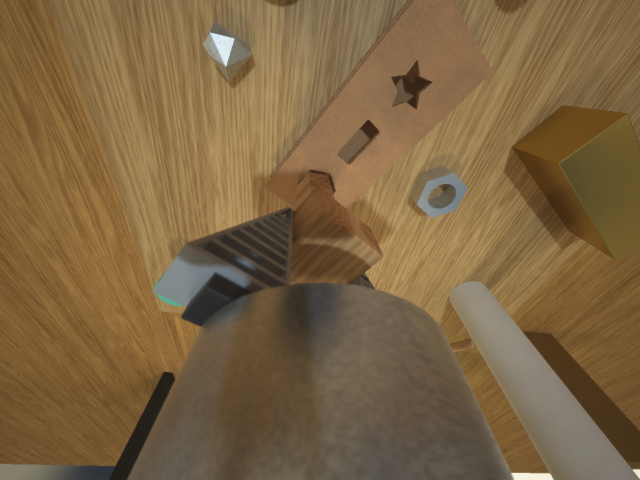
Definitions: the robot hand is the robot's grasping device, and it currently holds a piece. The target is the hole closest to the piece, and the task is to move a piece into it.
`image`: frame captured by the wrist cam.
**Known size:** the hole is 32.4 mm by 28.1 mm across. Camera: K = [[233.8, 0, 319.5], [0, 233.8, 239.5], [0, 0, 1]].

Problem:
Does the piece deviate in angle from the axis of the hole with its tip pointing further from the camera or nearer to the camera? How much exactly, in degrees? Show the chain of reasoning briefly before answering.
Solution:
If it were straight, the piece would be seen about 23° from end-on
It's seen about 23° from end-on
Its rear end leans 23 - 23 = 0°
Answer: 0°
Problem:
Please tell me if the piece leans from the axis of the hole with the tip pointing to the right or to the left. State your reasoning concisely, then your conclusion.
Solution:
Tip at (315,188)
50 mm back along its center line: (319,219)
If it were straight, that would be at (315,219)
The difference has a component of 4.1 px to the right
At about 1.55 px/mm, that's 4.1 / 1.55 = 2.6 mm
Its rear end leans asin(2.6 / 50) = 3° that way, so its tip points to the left
Answer: Left
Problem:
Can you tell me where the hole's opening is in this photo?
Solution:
(317,187)
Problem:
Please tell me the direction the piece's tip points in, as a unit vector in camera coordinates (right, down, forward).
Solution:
[-0.07, -0.58, 0.81]
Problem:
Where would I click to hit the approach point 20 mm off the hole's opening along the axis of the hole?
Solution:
(317,198)
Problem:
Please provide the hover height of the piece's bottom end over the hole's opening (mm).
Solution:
2.1
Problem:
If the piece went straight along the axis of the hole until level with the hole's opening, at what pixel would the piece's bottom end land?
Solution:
(315,187)
